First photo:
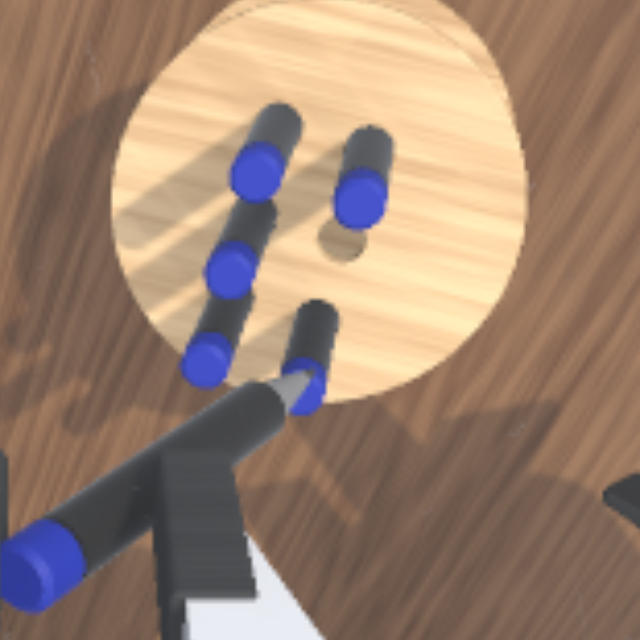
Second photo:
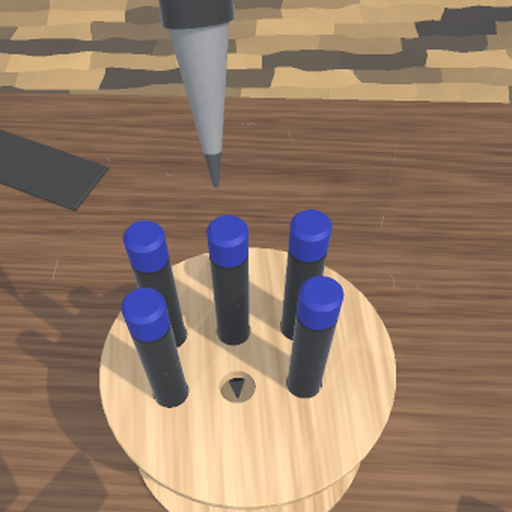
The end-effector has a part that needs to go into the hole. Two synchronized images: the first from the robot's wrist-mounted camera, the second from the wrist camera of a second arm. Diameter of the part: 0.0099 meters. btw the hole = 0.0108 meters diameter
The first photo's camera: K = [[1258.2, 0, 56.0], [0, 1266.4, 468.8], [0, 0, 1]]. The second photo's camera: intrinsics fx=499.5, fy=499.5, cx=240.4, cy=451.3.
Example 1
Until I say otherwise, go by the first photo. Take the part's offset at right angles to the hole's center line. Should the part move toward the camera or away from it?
toward

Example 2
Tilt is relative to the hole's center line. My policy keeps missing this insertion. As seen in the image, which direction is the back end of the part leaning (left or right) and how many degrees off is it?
Left, 20.6 degrees
